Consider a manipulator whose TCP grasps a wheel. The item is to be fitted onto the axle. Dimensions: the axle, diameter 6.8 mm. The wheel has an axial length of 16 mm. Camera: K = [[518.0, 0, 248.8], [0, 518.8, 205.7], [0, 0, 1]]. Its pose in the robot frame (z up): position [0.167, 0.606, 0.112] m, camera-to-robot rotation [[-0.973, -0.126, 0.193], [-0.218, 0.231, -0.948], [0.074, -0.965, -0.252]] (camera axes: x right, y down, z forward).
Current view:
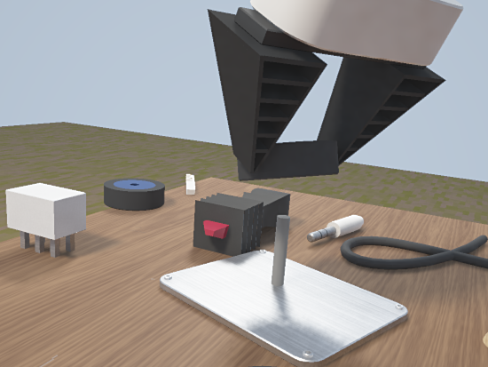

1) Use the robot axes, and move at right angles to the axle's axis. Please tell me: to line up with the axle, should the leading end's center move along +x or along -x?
+x
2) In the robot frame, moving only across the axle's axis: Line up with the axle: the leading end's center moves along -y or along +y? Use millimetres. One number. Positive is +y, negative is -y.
-8.4
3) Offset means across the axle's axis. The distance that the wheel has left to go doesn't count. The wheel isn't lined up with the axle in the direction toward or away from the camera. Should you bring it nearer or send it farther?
Farther
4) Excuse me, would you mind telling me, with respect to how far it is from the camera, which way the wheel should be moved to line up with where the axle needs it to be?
Farther from the camera
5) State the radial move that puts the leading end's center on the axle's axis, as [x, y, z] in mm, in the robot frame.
[1.6, -8.4, 0.0]
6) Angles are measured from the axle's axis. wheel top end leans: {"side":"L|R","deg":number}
{"side":"L","deg":9}
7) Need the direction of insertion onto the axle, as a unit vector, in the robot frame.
[0.00, 0.00, -1.00]
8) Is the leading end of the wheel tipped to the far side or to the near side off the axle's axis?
near side
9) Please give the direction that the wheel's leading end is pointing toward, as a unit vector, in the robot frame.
[-0.18, 0.17, -0.97]
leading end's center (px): [288, 177]
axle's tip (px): [283, 216]
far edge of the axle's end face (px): [283, 214]
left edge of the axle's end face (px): [277, 216]
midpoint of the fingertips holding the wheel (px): [286, 161]
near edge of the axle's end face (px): [283, 218]
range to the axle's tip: 26.7 cm
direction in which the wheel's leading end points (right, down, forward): [0.07, 1.00, 0.05]
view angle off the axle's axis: 75°
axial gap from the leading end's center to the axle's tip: 22.1 mm
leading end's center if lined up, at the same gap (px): [287, 174]
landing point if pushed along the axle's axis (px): [284, 221]
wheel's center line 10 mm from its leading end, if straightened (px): [290, 157]
